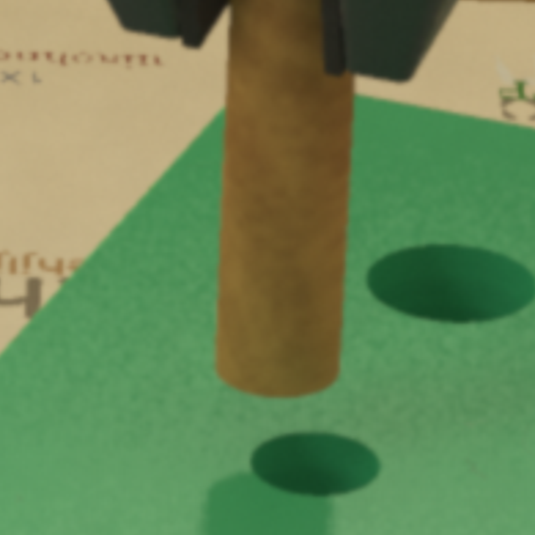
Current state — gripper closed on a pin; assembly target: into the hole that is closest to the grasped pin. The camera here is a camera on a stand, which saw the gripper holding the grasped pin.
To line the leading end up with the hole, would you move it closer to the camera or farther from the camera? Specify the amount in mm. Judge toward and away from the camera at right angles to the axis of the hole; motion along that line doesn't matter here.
Closer, 4 mm
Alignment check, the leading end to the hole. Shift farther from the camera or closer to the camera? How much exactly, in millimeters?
Closer, 4 mm
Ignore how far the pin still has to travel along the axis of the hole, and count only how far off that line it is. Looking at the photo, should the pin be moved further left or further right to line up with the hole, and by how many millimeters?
Further right, 4 mm
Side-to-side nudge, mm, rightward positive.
4 mm
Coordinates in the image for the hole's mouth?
[315, 463]
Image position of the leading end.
[277, 368]
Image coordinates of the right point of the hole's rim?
[380, 466]
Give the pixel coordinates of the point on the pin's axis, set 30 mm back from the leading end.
[292, 45]
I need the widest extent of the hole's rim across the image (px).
131 px
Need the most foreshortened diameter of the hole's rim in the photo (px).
64 px
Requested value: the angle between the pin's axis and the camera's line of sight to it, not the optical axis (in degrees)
62 deg
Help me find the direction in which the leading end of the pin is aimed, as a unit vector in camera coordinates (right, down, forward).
[-0.01, 0.88, 0.47]
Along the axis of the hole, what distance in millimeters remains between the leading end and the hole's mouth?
7 mm
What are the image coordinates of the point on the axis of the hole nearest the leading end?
[318, 391]
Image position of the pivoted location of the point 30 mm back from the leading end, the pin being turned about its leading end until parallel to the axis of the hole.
[292, 45]
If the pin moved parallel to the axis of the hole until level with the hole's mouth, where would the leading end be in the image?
[273, 439]
